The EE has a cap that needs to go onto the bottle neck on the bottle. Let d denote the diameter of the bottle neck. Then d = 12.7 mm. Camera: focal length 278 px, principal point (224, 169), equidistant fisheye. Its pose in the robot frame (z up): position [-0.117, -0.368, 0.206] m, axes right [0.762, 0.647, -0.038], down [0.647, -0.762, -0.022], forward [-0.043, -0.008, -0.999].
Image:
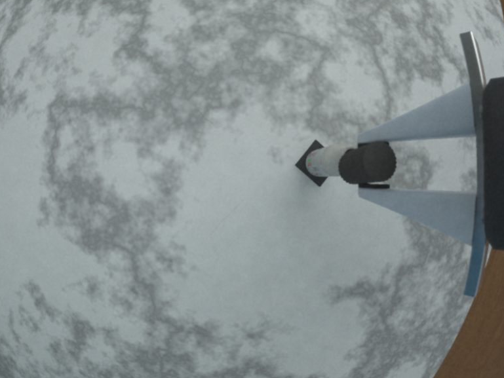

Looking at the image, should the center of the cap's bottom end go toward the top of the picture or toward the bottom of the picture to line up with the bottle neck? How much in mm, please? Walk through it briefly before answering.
Leading end at (353, 167), bottle neck at (352, 157)
Gap along the axis ≈ 1.6 mm
Pushed straight on, it lands at (351, 167)
Its miss has a component of 9.7 px toward the bottom of the picture
Scale that way ≈ 1.87 px/mm
Offset = 9.7 / 1.87 = 5.2 mm
Final answer: up, 5.2 mm
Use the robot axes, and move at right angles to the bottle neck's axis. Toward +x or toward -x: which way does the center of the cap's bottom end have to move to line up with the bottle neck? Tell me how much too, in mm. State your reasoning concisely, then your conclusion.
Move toward the bottom of the picture ≈ -5.2 mm, along [0.72, -0.69, 0.00]
Move further from the camera ≈ 0.9 mm, along [0.69, 0.72, 0.00]
x: -5.2 × 0.72 + 0.9 × 0.69 = -3.1 mm
Final answer: -x, 3.1 mm
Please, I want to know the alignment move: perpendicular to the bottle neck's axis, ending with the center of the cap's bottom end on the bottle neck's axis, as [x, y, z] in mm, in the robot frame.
[-3.2, 4.2, 0.0]
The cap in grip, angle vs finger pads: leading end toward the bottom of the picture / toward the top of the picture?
down
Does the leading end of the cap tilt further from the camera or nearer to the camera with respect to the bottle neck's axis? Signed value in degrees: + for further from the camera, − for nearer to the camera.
-1
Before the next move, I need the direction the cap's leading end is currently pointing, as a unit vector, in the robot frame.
[0.04, -0.05, -1.00]
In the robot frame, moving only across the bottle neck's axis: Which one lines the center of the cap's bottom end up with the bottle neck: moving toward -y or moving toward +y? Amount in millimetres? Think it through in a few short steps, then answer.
Move toward the bottom of the picture ≈ -5.2 mm, along [0.72, -0.69, 0.00]
Move further from the camera ≈ 0.9 mm, along [0.69, 0.72, 0.00]
y: -5.2 × -0.69 + 0.9 × 0.72 = 4.2 mm
Final answer: +y, 4.2 mm
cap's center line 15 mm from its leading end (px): (365, 164)
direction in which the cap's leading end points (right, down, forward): [0.03, 0.09, 1.00]
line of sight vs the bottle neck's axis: 25°
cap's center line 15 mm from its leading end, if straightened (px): (365, 166)
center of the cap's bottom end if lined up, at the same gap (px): (353, 157)
